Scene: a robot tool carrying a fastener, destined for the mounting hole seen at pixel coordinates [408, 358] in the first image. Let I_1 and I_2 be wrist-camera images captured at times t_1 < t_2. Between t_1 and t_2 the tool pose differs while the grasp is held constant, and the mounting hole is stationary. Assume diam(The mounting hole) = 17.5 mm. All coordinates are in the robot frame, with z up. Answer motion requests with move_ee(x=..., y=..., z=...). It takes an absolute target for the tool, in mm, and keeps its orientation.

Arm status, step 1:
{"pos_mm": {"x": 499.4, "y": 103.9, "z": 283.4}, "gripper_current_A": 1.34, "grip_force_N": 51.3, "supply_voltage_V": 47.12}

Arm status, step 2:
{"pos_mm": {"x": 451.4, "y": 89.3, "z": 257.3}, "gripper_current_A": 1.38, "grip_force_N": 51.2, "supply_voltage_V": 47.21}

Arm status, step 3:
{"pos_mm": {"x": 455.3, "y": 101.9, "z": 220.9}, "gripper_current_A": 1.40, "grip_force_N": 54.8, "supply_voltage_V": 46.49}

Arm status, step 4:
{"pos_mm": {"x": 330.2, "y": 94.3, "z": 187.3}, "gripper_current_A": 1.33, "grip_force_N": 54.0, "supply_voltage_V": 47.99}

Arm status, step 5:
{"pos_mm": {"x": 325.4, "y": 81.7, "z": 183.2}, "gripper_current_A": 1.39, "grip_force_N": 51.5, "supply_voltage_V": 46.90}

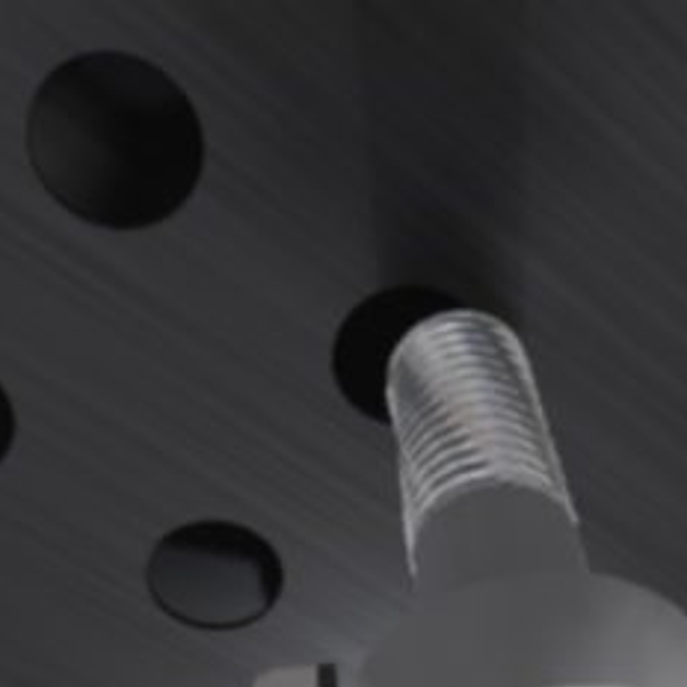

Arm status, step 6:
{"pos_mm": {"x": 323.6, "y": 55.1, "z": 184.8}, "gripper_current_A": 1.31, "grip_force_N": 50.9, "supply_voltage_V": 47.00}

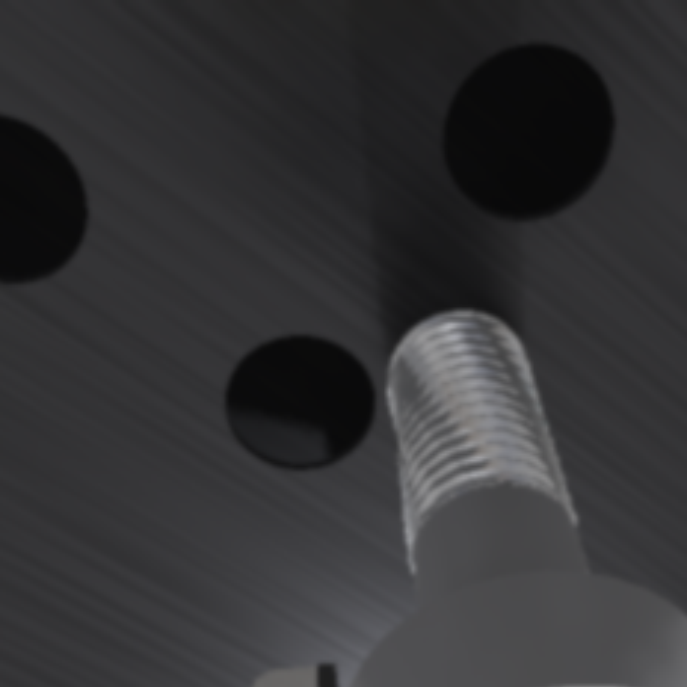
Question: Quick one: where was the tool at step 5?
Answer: {"x": 325.4, "y": 81.7, "z": 183.2}
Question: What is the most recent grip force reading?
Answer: 50.9 N
